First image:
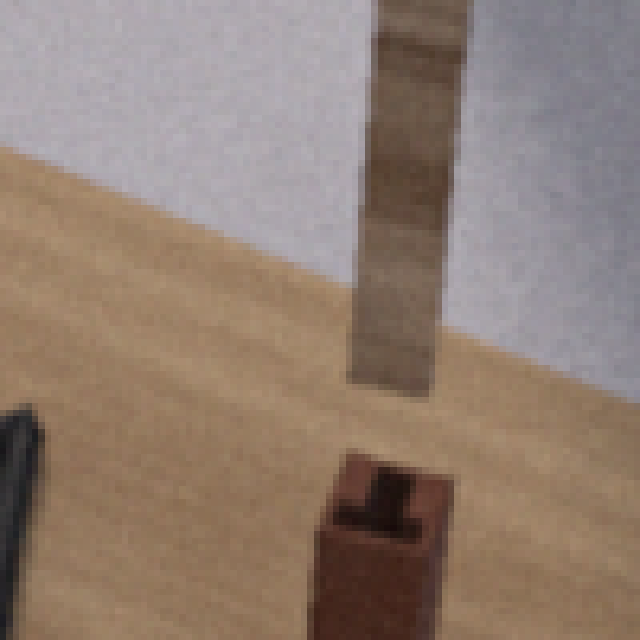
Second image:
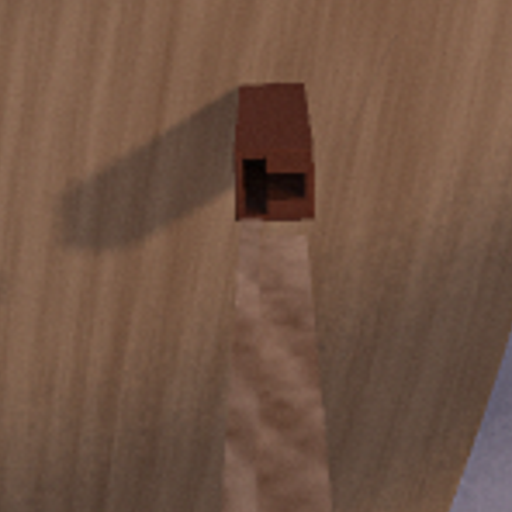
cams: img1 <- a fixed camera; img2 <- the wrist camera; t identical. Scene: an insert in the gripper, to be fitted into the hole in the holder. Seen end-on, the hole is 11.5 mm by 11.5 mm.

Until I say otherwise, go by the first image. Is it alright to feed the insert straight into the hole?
Yes. It's lined up and straight, so push it straight in.
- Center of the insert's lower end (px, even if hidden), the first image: (397, 366)
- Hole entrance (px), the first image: (386, 502)
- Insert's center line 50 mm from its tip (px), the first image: (425, 60)
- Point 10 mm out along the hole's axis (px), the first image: (392, 450)
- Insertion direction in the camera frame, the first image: [-0.05, 0.62, 0.78]
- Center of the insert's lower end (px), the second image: (274, 245)
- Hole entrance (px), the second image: (274, 186)
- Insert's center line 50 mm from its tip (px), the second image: (276, 435)
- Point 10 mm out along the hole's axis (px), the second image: (275, 208)
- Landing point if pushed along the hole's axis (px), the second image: (272, 184)
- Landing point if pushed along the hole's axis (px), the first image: (382, 503)
